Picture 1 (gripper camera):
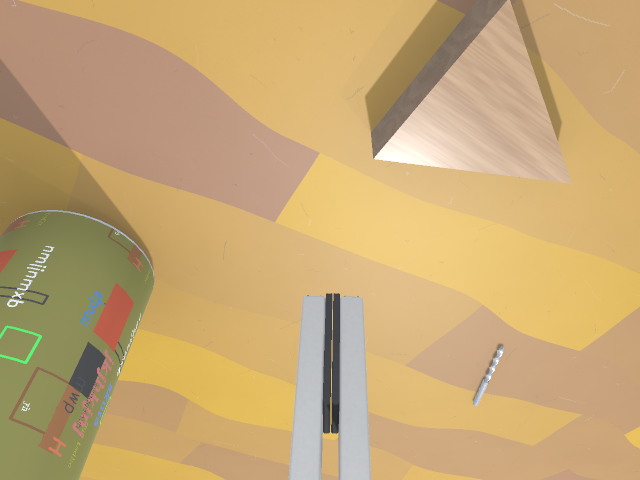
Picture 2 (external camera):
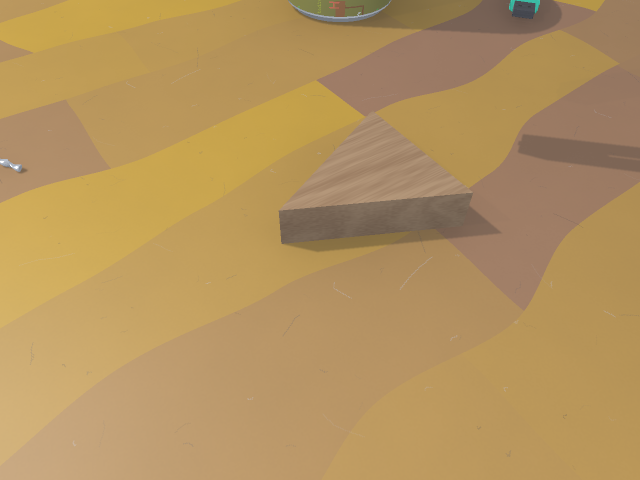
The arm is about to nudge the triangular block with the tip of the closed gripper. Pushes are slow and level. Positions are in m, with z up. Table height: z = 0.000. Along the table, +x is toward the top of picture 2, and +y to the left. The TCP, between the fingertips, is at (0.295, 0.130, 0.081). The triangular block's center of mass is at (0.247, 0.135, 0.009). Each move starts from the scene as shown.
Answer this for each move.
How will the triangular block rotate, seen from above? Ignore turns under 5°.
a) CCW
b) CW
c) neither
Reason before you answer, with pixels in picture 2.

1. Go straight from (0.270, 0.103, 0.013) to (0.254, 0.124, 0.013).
Center of mass: (373, 184)
Path: (448, 138) to (400, 164)
Looking along the push, its line passes 0.001 m left of the center of mass.
That leaves almost no lever to turn it.
Answer: c

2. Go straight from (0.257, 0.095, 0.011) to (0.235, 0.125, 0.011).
Center of mass: (373, 184)
Path: (474, 161) to (404, 201)
Looking along the push, its line passes 0.016 m left of the center of mass.
Pushing on the left turns it clockwise.
Answer: b
